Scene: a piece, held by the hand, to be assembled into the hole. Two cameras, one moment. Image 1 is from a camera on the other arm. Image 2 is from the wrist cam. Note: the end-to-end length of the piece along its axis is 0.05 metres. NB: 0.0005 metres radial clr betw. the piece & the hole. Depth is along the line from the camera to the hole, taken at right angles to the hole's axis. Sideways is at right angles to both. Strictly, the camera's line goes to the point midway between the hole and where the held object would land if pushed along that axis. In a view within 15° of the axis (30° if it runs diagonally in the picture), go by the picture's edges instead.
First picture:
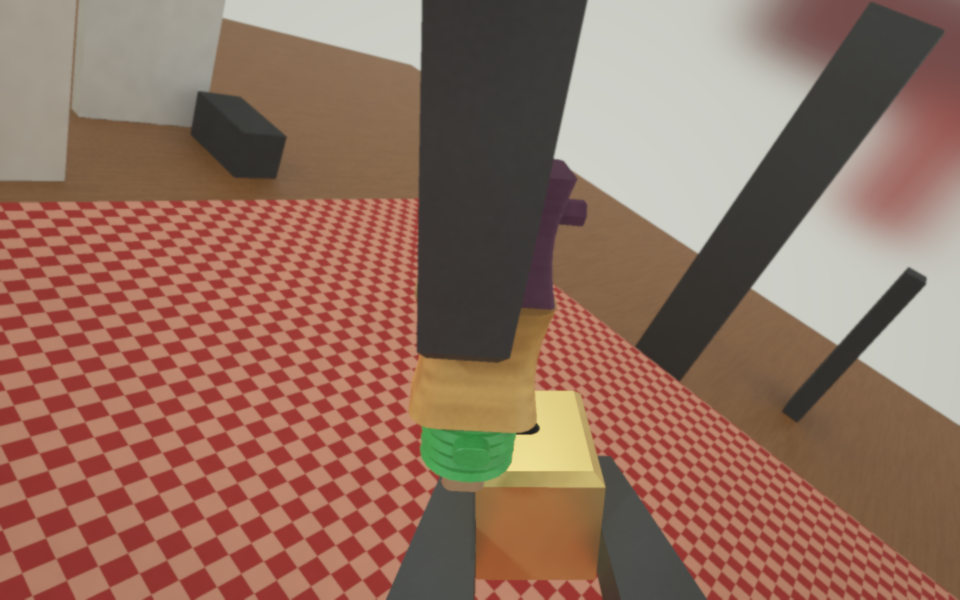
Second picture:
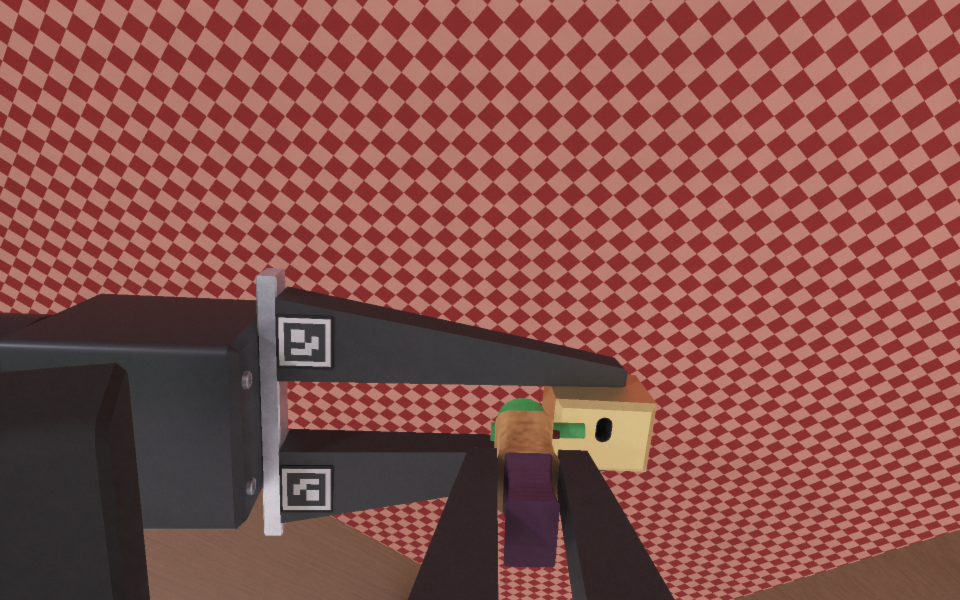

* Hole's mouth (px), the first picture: (519, 427)
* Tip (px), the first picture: (462, 483)
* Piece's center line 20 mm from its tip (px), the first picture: (475, 377)
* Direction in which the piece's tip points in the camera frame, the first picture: [-0.11, 0.89, 0.44]
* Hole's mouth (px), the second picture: (603, 430)
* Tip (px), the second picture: (520, 407)
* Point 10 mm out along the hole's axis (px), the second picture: (611, 445)
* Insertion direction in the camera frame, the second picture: [-0.04, -0.26, 0.96]
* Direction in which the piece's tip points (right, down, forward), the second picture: [0.01, -0.36, 0.93]
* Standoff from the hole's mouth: 9.2 mm
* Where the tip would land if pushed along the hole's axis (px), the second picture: (518, 394)
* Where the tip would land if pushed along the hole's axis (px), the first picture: (463, 528)
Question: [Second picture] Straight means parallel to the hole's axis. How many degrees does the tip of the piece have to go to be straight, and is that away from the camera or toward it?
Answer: 4°, away from the camera
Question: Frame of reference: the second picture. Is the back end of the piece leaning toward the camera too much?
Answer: No
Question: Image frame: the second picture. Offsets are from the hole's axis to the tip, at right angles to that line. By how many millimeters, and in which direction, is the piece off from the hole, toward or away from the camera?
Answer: 21.0 mm toward the camera
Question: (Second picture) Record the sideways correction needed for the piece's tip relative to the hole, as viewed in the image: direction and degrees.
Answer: Left, 5°
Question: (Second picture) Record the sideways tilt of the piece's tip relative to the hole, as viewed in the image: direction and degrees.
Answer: Right, 5°
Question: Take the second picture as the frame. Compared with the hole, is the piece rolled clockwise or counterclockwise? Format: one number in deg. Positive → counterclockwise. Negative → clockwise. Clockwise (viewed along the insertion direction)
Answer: 3
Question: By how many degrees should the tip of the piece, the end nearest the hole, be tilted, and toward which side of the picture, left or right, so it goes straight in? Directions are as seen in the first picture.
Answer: 6° to the right
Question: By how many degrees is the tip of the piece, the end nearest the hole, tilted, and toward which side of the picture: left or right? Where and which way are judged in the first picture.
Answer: 6° to the left
